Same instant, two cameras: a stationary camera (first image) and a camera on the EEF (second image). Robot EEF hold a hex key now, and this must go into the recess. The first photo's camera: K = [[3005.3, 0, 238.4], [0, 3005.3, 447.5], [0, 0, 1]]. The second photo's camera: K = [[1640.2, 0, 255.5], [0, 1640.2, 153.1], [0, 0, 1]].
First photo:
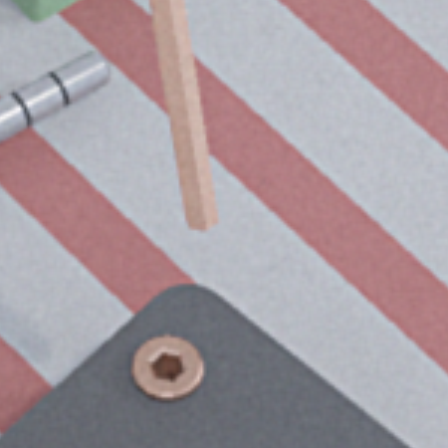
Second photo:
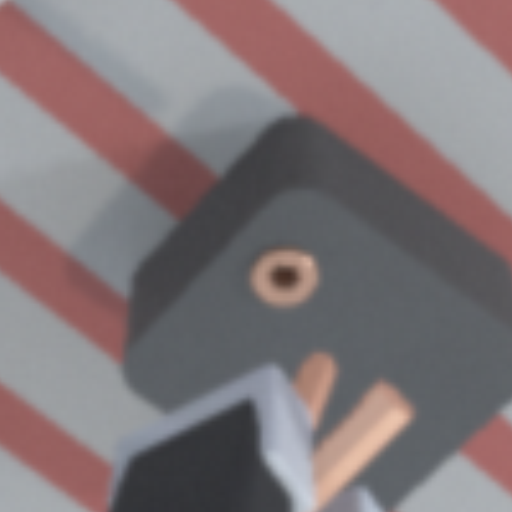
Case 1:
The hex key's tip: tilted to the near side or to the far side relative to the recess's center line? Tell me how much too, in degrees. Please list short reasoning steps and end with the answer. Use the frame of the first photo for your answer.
Tip at (202, 222)
30 mm back along its center line: (174, 50)
If it were straight, that would be at (207, 100)
The difference has a component of 57.9 px to the far side
At about 6.06 px/mm, that's 57.9 / 6.06 = 9.6 mm
Its rear end leans asin(9.6 / 30) = 19° that way, so its tip points to the near side
So: 19° to the near side
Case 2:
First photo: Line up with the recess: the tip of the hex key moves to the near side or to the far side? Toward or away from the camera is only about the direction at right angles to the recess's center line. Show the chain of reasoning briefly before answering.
The first photo: tip at (202, 222), recess at (167, 364)
The second photo: tip at (319, 367), recess at (284, 279)
Let g be the gap along the axis, d the offset away from the first photo's camera, and s the offset to the right in the first photo
s ≈ 4.4 mm
In the first photo it looks 20.4 mm out along the axis: 0.5 g + 0.86 d - 0.01 s = 20.4
In the second photo it looks 12.9 mm out along the axis: 0.53 g - 0.85 d + 0.01 s = 12.9
Solving: g = 32.3 mm, d = 5.0 mm
So: near side
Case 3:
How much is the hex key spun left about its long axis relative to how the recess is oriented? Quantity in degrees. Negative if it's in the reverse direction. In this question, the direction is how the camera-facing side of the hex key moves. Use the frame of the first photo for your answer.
1
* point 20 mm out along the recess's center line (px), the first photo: (169, 295)
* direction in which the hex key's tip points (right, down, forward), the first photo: [0.12, 0.73, 0.67]
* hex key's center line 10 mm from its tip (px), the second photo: (310, 388)
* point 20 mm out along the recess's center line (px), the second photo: (287, 349)
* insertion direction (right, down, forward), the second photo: [-0.01, -0.47, 0.88]
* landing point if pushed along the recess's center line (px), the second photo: (311, 252)
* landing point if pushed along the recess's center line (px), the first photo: (197, 337)
